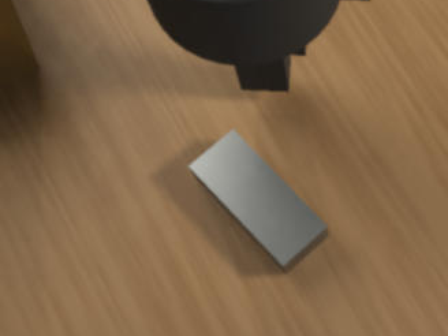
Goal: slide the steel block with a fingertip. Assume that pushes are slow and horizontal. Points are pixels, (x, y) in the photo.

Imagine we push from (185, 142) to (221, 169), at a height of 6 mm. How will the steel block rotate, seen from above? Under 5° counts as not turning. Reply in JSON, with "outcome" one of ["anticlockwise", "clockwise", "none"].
{"outcome": "none"}
